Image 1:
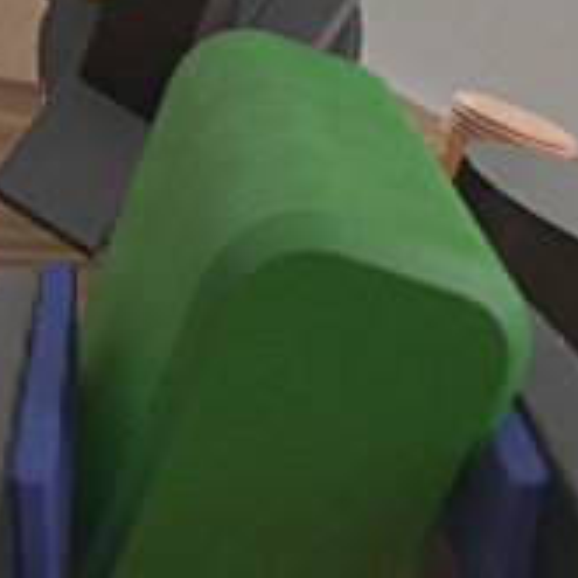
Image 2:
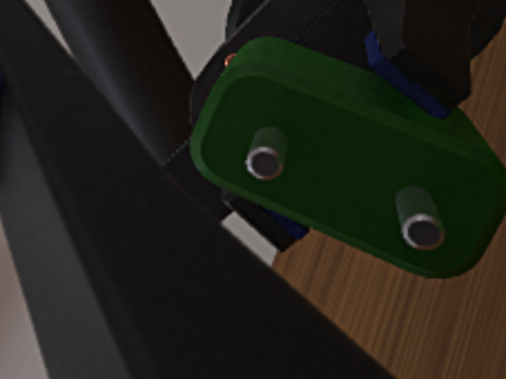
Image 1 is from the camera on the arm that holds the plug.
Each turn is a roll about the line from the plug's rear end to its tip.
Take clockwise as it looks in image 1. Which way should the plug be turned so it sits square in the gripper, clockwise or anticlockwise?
anticlockwise
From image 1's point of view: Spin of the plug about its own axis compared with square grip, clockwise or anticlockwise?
clockwise
